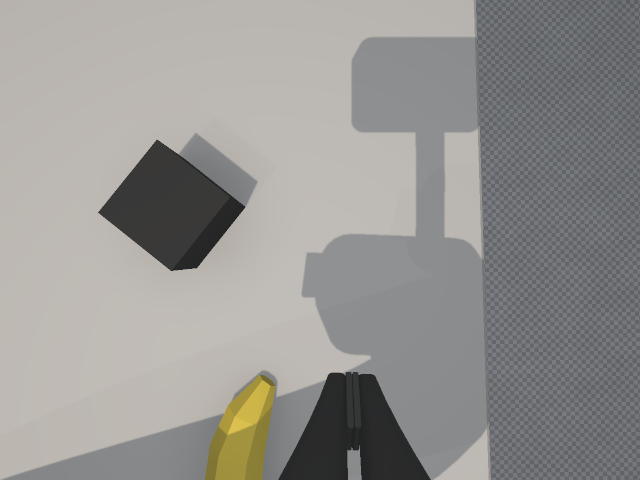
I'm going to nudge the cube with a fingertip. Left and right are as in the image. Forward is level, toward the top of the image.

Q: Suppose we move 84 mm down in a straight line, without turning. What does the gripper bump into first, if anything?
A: Nothing
